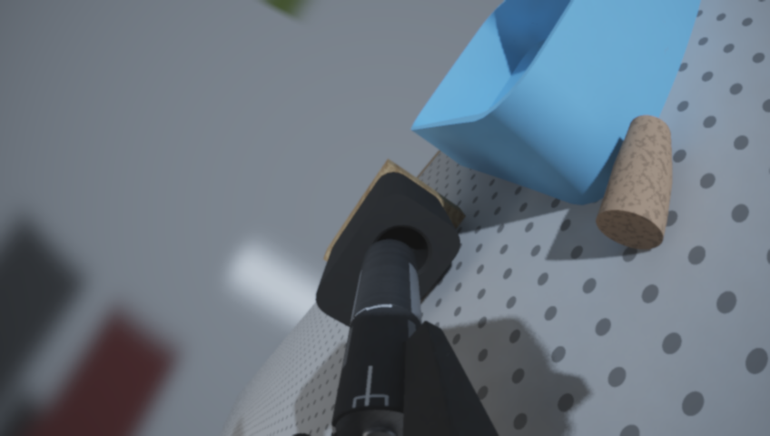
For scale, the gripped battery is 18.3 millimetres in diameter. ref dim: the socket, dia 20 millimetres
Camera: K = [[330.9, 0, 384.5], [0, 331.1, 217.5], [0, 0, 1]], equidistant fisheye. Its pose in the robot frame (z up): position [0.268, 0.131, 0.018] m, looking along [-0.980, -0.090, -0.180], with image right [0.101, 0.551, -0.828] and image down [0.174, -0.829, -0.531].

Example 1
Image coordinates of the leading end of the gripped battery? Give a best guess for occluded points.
(389, 263)
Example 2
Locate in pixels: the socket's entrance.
(401, 253)
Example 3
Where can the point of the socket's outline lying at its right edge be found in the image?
(428, 251)
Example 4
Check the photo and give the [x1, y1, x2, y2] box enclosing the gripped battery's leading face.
[363, 238, 416, 285]
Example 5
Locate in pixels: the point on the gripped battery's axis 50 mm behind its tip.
(383, 375)
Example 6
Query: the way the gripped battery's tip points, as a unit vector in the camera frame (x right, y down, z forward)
[0.04, -0.37, 0.93]
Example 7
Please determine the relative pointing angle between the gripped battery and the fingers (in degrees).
3.7°
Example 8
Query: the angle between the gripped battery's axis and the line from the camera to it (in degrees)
29.6°
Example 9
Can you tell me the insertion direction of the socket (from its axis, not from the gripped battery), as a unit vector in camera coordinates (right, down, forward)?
[0.00, -0.32, 0.95]
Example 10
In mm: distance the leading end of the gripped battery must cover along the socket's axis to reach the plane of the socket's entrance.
8 mm
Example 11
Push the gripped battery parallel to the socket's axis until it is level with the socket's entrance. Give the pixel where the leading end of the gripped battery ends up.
(389, 252)
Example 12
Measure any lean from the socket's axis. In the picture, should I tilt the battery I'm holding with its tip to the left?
Yes
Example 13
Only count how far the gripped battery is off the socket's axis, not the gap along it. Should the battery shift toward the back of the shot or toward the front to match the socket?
Toward the back
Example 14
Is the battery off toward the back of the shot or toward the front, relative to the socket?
Toward the front
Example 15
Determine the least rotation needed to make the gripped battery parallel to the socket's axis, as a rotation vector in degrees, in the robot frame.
[0, 0, 4]
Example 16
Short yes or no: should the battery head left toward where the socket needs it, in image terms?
No
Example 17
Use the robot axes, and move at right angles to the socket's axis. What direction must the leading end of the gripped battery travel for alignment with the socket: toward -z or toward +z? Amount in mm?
-z, 4 mm
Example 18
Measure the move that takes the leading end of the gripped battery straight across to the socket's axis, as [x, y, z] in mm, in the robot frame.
[0.4, 2.1, -3.9]
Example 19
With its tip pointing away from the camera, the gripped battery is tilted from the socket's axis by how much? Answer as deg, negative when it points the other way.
-2.9
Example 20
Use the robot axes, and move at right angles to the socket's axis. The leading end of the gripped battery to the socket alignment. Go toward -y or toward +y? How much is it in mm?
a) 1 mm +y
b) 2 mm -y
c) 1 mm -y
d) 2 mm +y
d
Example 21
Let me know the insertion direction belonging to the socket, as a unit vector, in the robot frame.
[-0.98, 0.18, 0.00]
